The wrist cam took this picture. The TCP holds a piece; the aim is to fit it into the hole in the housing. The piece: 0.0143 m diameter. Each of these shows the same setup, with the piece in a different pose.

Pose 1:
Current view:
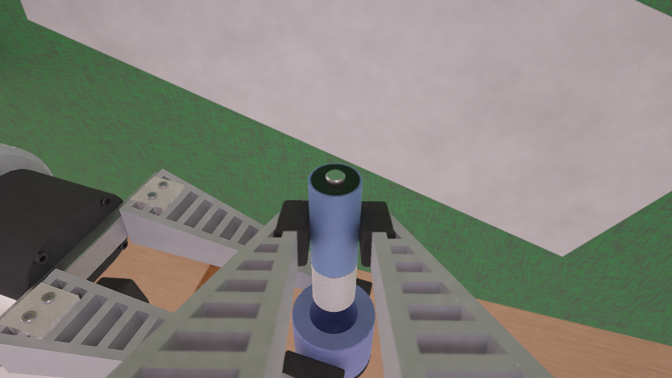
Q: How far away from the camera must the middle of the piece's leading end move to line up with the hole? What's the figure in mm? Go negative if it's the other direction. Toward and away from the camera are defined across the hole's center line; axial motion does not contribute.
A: 0.0
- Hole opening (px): (333, 311)

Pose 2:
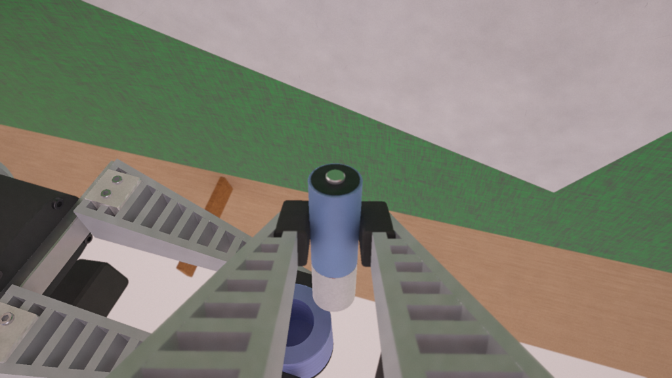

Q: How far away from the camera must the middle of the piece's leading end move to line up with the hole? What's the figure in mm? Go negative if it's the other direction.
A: -1.3
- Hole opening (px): (289, 321)

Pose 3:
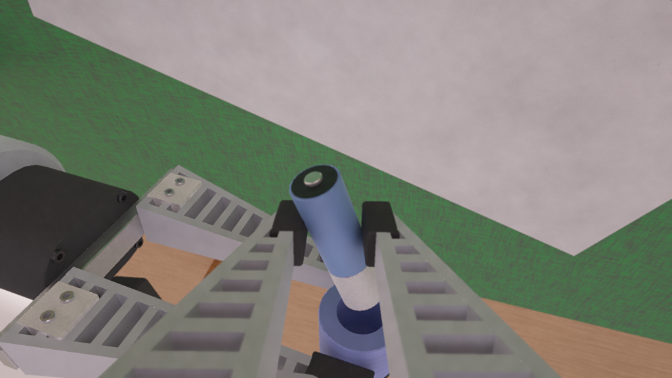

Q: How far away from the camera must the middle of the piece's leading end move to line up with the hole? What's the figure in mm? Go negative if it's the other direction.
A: -2.4
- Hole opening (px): (361, 311)

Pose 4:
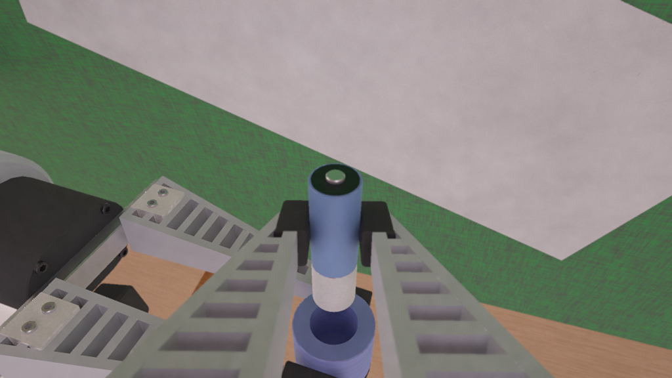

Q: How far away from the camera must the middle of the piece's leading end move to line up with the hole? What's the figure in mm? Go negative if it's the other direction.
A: -2.3
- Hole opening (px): (333, 322)

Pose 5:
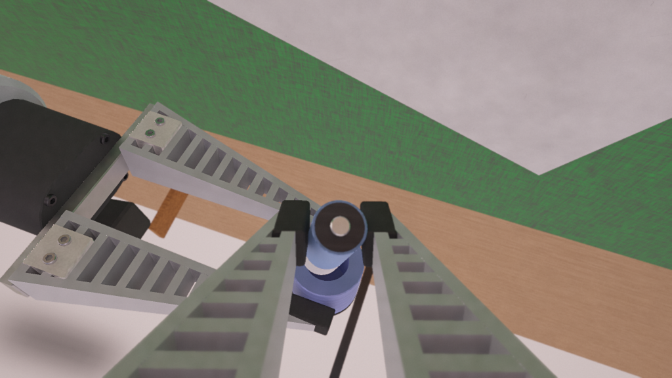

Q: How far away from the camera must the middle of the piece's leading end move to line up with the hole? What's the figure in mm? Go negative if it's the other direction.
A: 3.6
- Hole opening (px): (327, 260)

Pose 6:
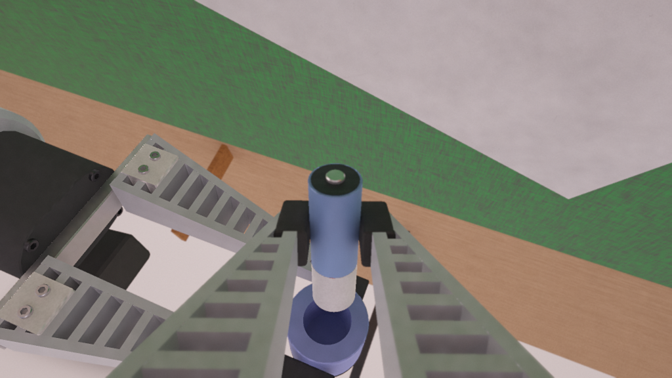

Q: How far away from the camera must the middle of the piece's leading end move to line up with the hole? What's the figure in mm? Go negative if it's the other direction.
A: -5.2
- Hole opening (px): (327, 319)

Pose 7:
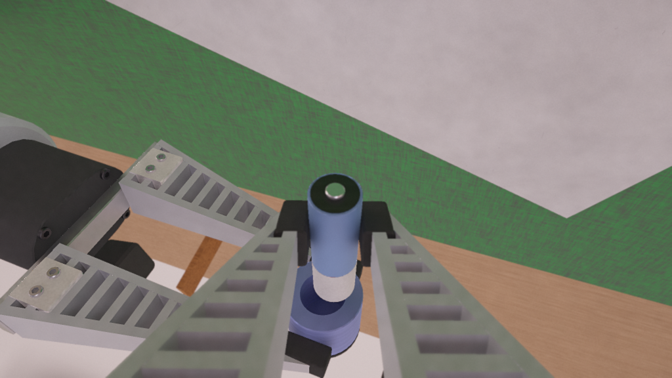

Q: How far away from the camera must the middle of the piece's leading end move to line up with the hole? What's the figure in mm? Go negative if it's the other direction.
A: 1.5
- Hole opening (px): (323, 293)

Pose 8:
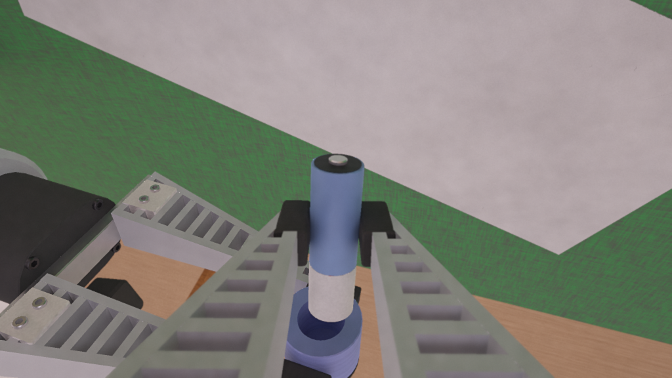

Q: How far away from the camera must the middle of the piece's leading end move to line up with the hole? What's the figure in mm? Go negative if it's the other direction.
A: 6.0
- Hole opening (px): (321, 318)
